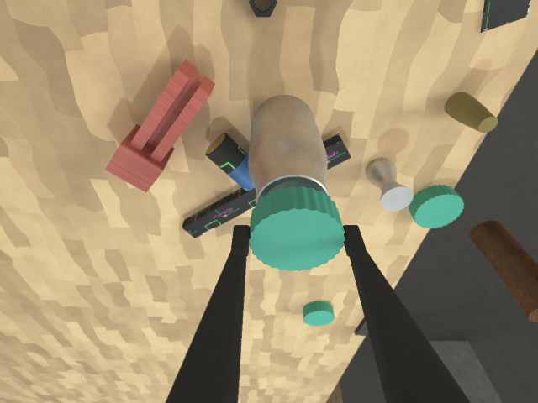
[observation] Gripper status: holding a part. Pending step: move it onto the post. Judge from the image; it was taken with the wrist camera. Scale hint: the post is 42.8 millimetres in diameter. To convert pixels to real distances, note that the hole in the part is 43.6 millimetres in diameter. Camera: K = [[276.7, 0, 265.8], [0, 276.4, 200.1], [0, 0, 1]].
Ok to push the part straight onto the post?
Yes. It's lined up and straight, so guide it straight on.
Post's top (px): [292, 206]
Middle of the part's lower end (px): [294, 220]
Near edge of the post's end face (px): [289, 177]
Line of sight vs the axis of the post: 41 degrees
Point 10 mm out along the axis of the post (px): [294, 217]
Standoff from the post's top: 11.7 mm
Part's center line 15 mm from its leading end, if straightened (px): [296, 241]
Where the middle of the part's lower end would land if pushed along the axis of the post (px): [292, 206]
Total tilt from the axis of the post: 2 degrees
